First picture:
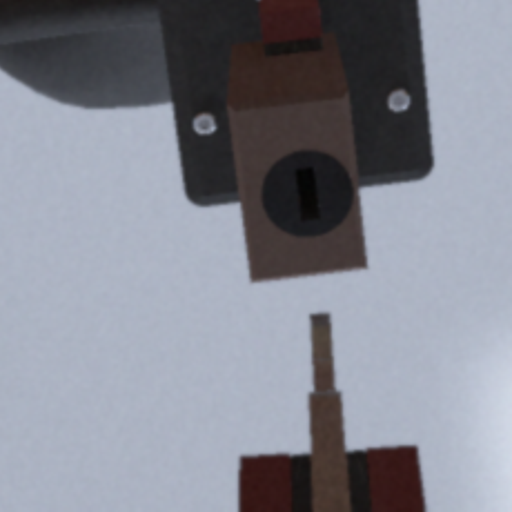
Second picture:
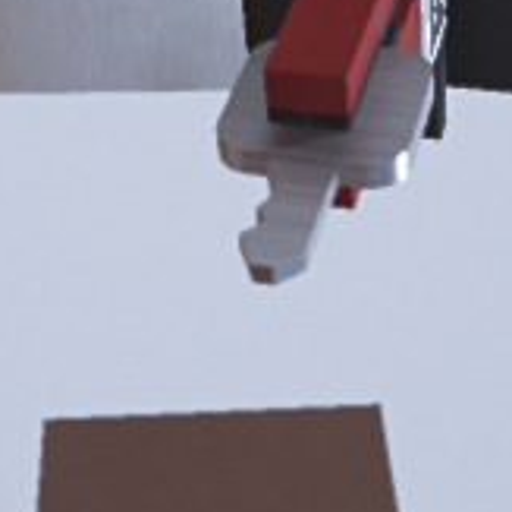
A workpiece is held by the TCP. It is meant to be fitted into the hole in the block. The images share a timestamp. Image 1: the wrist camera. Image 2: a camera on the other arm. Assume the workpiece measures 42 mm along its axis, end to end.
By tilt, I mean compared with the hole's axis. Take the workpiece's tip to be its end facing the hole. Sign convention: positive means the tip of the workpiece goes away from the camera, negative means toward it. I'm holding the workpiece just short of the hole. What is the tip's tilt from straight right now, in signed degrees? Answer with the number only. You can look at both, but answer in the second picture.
2
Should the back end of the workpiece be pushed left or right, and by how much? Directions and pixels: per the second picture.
Left, 19°
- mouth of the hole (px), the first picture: [307, 194]
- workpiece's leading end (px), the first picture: [320, 319]
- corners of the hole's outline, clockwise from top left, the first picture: [294, 168], [314, 166], [320, 218], [301, 221]
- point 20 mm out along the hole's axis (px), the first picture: [313, 252]
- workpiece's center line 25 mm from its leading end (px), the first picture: [331, 495]
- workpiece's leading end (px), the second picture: [262, 275]
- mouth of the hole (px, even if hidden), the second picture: [223, 487]
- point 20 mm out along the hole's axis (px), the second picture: [216, 335]
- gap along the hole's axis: 28.7 mm
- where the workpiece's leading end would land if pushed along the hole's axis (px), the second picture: [280, 483]
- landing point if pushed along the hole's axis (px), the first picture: [310, 225]
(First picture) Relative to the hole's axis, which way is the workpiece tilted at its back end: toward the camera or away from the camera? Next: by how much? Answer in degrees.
away, 19 degrees
